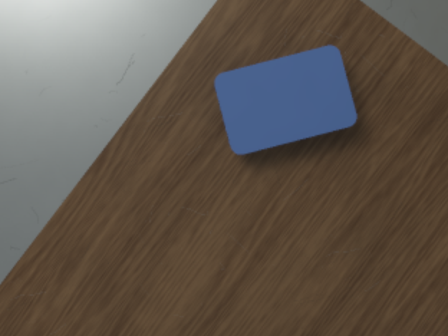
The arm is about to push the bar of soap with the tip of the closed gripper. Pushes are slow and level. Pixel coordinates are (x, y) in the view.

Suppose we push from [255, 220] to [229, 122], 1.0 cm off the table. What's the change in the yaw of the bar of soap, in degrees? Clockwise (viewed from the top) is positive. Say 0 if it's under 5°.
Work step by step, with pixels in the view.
In the view, it goes mostly up.
The center of mass is at [283, 99].
The push's line passes left of the center of mass.
Pushing up, left of the center of mass, turns it clockwise.
Answer: 35
